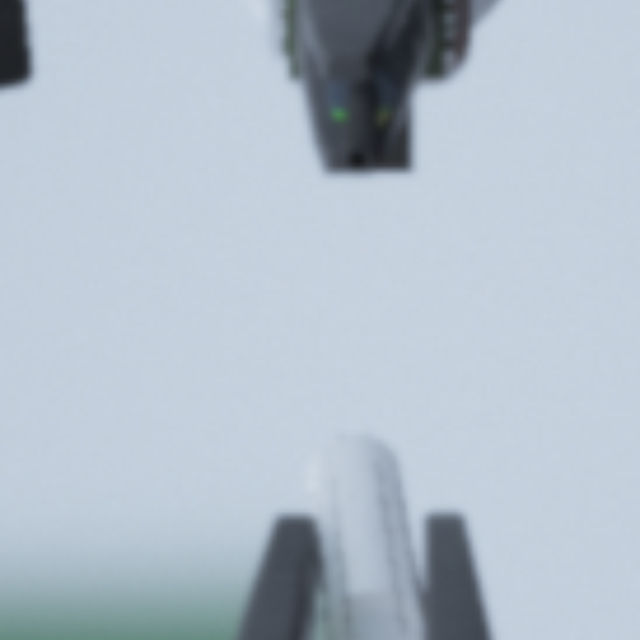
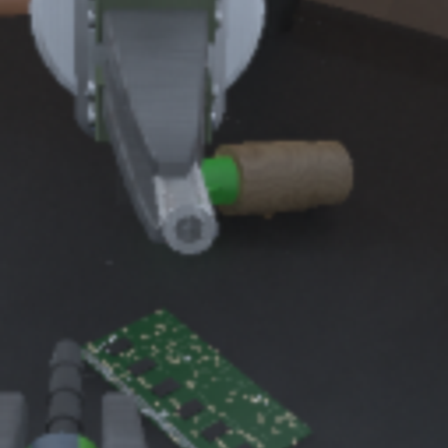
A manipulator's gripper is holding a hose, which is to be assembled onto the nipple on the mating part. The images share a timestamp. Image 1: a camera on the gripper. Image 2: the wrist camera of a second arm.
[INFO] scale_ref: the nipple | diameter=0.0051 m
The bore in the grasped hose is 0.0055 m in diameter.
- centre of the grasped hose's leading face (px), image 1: (354, 469)
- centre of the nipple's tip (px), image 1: (358, 161)
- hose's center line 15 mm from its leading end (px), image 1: (365, 549)
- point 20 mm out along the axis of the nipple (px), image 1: (352, 224)
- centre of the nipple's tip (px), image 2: (67, 351)
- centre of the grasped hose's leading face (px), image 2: (189, 229)
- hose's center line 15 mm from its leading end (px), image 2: (183, 201)
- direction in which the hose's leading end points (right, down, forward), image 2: [0.01, 0.37, -0.93]
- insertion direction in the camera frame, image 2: [0.00, 0.47, -0.88]
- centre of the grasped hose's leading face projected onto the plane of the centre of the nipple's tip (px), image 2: (208, 352)
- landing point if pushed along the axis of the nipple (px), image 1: (363, 306)

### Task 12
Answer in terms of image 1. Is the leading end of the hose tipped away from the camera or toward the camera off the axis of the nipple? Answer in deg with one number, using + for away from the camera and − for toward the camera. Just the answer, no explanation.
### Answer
1

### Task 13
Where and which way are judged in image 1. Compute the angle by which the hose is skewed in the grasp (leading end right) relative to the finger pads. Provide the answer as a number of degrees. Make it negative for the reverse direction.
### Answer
-6

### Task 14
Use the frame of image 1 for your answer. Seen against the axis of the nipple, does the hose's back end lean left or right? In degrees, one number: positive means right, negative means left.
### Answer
6

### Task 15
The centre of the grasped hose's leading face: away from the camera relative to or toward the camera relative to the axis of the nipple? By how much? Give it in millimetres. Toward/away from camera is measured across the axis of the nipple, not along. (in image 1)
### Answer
21.3 mm away

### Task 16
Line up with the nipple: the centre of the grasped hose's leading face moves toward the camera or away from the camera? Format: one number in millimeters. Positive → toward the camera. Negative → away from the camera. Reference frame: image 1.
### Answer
21.3
